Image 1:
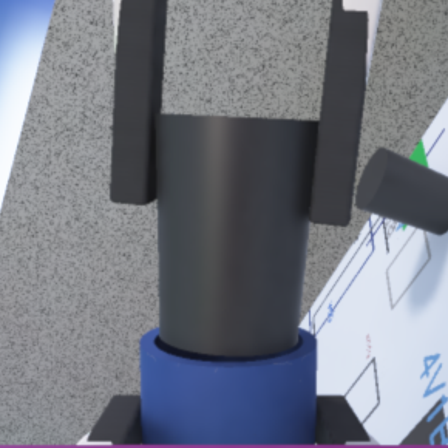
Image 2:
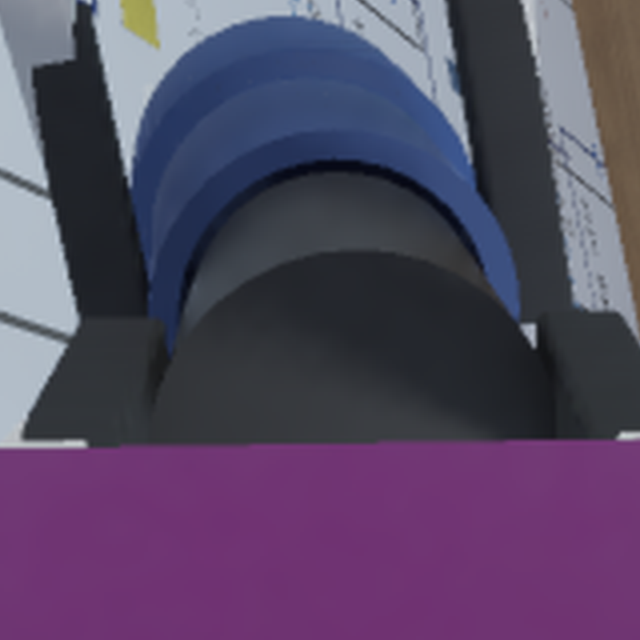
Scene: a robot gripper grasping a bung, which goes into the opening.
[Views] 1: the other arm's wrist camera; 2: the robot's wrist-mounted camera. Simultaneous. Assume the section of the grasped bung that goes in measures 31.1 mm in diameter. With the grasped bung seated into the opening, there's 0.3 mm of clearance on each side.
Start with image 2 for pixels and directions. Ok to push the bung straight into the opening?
No. Swing the bung's rear end 2.3° to the right, pivoting on its leading end. Then slide it straight in.
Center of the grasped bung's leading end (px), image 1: (228, 336)
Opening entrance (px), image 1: (228, 339)
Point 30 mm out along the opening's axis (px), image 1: (228, 197)
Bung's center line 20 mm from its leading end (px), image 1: (232, 242)
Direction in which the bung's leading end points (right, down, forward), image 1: [-0.04, 0.97, 0.23]
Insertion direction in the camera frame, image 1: [0.00, 0.97, 0.25]
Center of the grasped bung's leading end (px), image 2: (335, 315)
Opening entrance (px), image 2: (335, 313)
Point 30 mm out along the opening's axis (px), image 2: (360, 389)
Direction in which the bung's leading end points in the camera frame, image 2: [-0.06, -0.14, 0.99]
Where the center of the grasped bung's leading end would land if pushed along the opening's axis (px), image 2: (335, 313)
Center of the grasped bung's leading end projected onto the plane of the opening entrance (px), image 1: (228, 339)
